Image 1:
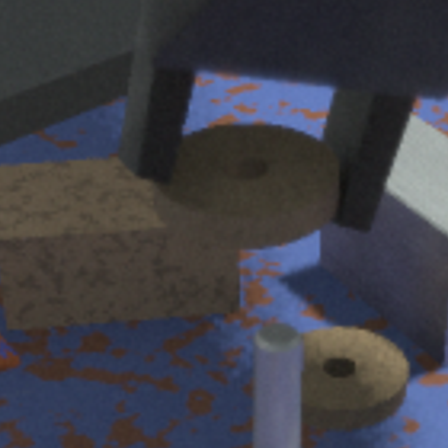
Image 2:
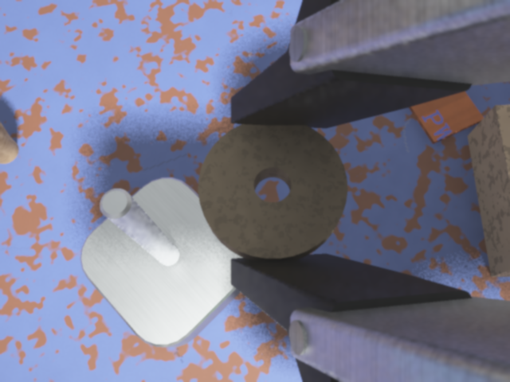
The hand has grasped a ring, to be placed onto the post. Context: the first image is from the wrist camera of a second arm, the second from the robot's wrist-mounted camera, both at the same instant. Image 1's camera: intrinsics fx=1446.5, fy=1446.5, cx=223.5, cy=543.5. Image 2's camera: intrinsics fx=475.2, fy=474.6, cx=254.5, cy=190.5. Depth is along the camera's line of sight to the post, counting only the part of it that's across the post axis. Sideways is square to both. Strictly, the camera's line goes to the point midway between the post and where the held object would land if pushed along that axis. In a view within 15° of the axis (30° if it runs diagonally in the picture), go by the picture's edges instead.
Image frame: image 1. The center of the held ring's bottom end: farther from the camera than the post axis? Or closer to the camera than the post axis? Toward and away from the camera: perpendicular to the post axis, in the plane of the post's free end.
Farther
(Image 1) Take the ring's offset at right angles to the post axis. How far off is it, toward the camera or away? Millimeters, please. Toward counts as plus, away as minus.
-35.8 mm
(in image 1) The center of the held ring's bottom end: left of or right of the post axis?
Left
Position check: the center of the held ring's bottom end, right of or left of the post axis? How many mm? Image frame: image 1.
Left, 5.1 mm
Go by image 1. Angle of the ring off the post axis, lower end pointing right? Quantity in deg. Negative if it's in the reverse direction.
0
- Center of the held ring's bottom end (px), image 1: [246, 200]
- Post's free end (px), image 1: [278, 333]
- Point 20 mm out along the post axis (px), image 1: [278, 219]
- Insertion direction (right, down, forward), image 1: [0.02, 0.72, 0.69]
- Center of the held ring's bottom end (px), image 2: [272, 193]
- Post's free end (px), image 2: [114, 202]
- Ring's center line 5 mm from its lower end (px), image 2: [272, 186]
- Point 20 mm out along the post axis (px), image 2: [81, 170]
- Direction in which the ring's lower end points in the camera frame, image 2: [0.03, 0.33, 0.94]
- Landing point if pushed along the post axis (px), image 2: [272, 196]
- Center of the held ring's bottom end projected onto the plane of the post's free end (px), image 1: [246, 211]
